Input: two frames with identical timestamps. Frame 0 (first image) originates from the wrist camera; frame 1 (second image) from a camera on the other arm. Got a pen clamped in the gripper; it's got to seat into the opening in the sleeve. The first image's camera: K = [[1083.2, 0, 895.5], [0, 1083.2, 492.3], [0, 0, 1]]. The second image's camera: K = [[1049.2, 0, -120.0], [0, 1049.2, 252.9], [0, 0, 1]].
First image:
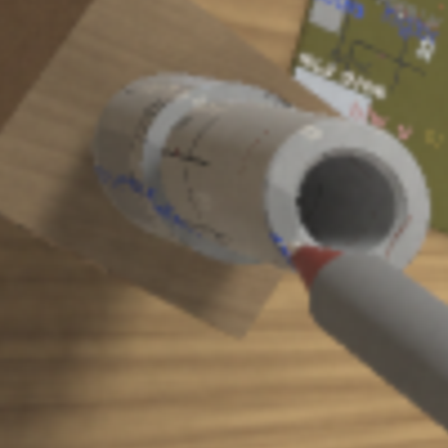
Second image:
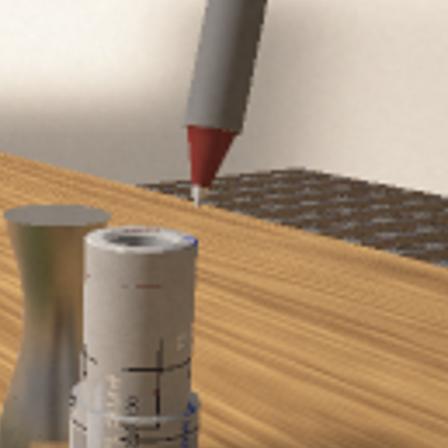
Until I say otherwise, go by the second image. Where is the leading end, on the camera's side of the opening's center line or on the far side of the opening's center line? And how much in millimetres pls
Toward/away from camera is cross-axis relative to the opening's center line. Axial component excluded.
5.5 mm to the camera's side

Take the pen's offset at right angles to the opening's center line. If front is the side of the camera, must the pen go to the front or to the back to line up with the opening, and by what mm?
To the back, 5.5 mm.

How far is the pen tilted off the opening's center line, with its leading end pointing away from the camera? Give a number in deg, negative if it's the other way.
-12

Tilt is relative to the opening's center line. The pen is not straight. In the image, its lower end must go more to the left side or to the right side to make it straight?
right

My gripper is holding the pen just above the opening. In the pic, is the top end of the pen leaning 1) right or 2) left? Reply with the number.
1
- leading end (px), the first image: (289, 245)
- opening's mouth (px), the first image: (352, 206)
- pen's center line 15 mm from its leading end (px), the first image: (363, 301)
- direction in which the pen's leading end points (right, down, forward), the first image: [-0.75, -0.49, 0.43]
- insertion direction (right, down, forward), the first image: [-0.77, -0.29, 0.57]
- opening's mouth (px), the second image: (140, 237)
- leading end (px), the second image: (197, 206)
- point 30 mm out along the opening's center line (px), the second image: (147, 72)
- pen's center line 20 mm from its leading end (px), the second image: (219, 92)
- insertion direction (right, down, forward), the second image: [0.02, 0.97, 0.24]
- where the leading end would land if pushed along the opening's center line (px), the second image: (195, 247)
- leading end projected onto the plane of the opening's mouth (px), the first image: (261, 235)
